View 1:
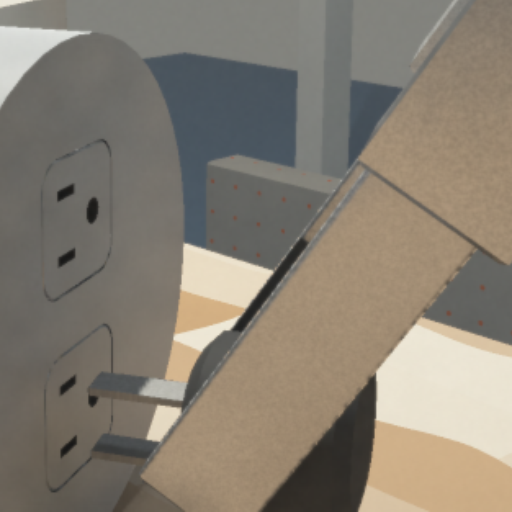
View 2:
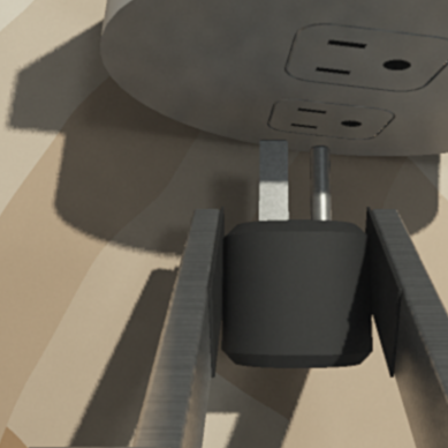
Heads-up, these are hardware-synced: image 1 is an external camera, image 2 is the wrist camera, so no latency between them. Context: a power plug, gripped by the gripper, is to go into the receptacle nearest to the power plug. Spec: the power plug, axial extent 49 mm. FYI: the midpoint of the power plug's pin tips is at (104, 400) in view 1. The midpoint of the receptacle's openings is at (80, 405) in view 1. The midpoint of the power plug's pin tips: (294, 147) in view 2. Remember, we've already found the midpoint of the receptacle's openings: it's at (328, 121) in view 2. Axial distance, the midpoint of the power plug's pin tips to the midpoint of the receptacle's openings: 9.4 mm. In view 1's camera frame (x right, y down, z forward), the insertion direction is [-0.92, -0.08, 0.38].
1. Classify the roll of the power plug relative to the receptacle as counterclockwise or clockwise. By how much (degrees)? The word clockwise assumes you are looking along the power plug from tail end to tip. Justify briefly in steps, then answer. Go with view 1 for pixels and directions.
Across its tip, its midline runs from (103, 366) to (106, 434)
Matched to the receptacle, that would run from (104, 364) to (104, 436)
So it's rolled about 5° counterclockwise
Answer: 5° counterclockwise
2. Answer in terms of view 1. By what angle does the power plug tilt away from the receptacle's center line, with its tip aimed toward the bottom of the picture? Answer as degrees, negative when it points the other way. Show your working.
Tip at (104, 400)
30 mm back along its center line: (261, 422)
If it were straight, that would be at (256, 429)
The difference has a component of 7.2 px toward the top of the picture
At about 5.77 px/mm, that's 7.2 / 5.77 = 1.2 mm
Its tail end leans asin(1.2 / 30) = 2° that way, so its tip points toward the bottom of the picture
Answer: 2
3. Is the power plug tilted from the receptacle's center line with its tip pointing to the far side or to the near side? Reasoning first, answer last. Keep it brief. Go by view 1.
If it were straight, the power plug would be seen about 66° from end-on
It's seen about 71° from end-on
Its tail end leans 71 - 66 = 5° to the far side, so its tip points to the near side
Answer: Near side
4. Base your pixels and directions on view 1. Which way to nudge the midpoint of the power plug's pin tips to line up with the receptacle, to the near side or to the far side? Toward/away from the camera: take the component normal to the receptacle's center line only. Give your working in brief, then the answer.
View 1: tip at (104, 400), receptacle at (80, 405)
View 2: tip at (294, 147), receptacle at (328, 121)
Let g be the gap along the axis, d the offset away from view 1's camera, and s the offset downward in view 1
s ≈ -1.7 mm
In view 1 it looks 4.2 mm out along the axis: 0.91 g + 0.42 d = 4.2
In view 2 it looks -7.4 mm across the axis (right is positive): 0.8 d - 0.6 s = -7.4
Solving: g = 9.5 mm, d = -10.5 mm
Answer: Far side
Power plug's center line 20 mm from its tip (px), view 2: (295, 232)
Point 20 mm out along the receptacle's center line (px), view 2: (322, 199)
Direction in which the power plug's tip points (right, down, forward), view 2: [0.00, -0.98, 0.21]
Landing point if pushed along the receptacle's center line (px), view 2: (297, 109)
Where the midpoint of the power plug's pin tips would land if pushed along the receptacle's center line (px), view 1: (59, 392)
